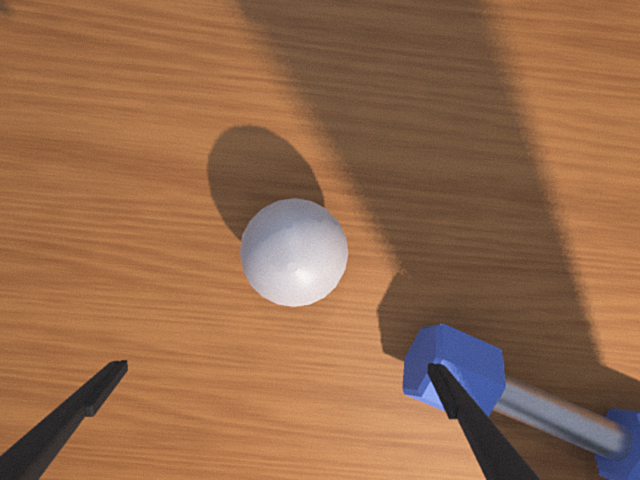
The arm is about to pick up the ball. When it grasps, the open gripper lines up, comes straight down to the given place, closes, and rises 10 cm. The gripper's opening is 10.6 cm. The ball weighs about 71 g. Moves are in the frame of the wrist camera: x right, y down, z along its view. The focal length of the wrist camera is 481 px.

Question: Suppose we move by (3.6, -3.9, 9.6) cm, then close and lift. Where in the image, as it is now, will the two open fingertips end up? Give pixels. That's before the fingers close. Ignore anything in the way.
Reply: (263, 249) and (453, 251)

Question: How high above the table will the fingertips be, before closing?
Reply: 3.7 cm

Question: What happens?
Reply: A finger hits the ball on the way in.

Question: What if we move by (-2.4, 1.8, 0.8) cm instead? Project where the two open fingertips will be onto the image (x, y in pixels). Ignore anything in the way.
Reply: (73, 408) and (359, 410)

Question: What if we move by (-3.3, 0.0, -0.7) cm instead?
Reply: (24, 370) and (336, 372)
